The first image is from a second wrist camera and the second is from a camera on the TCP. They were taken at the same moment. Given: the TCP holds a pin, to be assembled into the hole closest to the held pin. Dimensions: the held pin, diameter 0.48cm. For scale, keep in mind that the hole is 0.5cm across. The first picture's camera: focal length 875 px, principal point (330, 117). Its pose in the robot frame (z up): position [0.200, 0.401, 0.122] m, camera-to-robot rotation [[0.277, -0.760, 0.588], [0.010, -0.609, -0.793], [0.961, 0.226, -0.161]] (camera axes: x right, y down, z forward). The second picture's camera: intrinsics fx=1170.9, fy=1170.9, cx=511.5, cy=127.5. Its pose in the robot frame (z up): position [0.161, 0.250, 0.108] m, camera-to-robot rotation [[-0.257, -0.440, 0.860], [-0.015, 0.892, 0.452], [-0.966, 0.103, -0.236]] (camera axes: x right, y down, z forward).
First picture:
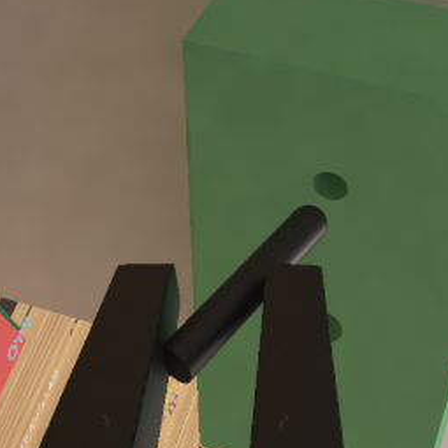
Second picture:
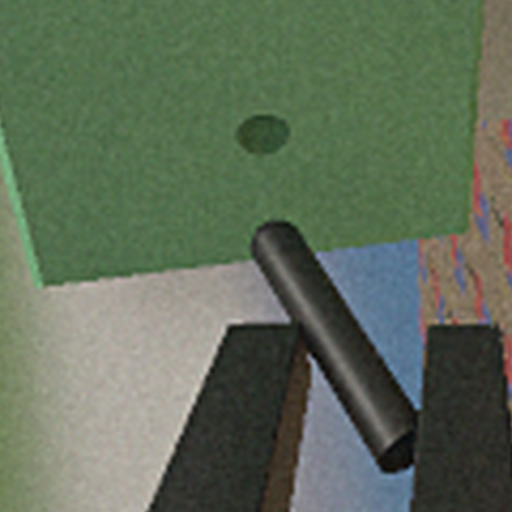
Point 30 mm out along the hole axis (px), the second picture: (298, 384)
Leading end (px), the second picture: (267, 229)
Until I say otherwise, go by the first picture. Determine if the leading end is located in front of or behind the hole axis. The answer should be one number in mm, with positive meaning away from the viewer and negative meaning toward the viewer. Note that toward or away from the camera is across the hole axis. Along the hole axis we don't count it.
-3.9
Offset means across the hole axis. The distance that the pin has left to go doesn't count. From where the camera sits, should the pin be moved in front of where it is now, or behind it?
behind
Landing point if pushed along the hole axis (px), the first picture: (337, 166)
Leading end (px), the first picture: (318, 213)
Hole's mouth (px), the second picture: (263, 135)
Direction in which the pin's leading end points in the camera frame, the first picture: [0.54, -0.51, 0.67]
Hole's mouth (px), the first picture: (330, 186)
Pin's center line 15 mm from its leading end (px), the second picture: (337, 342)
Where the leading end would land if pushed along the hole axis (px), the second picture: (258, 165)
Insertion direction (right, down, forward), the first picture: [0.27, -0.60, 0.75]
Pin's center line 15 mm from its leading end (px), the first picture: (245, 290)
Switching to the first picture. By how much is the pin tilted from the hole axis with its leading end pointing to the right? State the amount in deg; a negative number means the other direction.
+17
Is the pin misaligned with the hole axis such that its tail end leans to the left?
Yes
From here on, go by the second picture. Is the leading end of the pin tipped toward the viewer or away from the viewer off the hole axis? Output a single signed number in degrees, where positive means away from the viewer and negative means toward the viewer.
-1
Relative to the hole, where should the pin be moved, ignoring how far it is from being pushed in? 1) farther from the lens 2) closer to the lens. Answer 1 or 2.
2
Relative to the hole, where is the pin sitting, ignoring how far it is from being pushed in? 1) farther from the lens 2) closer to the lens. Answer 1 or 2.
1
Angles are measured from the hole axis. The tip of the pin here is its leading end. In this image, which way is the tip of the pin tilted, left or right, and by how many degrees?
Left, 17 degrees
